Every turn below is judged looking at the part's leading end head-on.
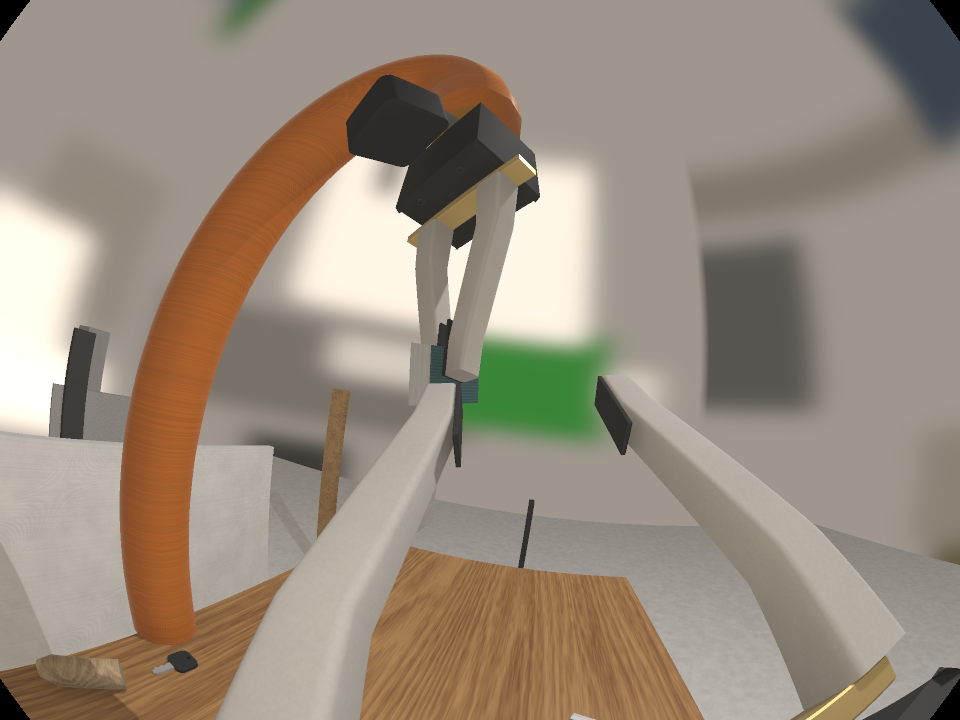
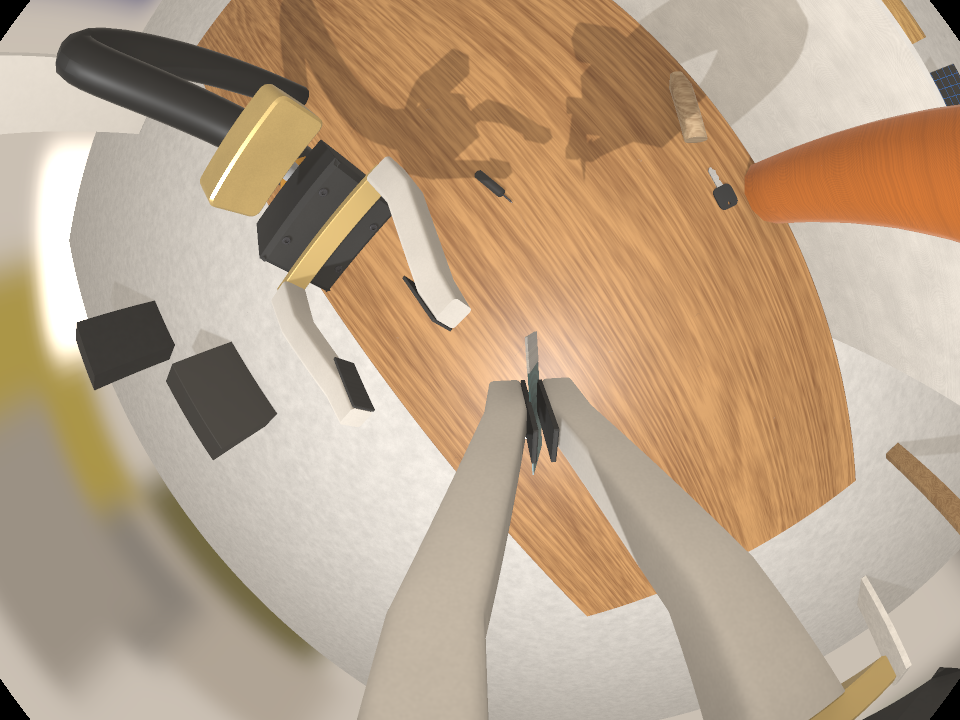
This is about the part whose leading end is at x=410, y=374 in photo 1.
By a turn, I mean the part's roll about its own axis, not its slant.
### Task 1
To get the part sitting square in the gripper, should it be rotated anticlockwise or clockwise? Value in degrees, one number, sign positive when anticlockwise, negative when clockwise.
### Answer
+15
